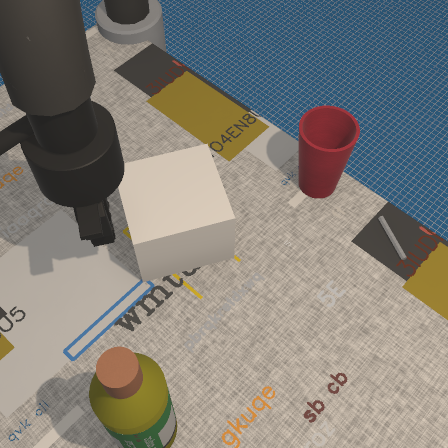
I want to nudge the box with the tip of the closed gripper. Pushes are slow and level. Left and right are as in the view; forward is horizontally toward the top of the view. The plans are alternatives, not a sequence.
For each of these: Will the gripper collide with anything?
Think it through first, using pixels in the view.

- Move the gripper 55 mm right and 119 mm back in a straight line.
Path of the gripper's tip: (102, 235) to (152, 356)
Height above the table: 60 mm to 60 mm
After 98 mm, the body of the gripper hits the bottle at (123, 350).
Answer: Yes

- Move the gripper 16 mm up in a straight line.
Path of the gripper's tip: (102, 235) to (99, 227)
Height above the table: 60 mm to 76 mm
Nothing is in the way.
Answer: No

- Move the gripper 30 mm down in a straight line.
Path of the gripper's tip: (102, 235) to (108, 251)
Height above the table: 60 mm to 30 mm
Nothing is in the way.
Answer: No
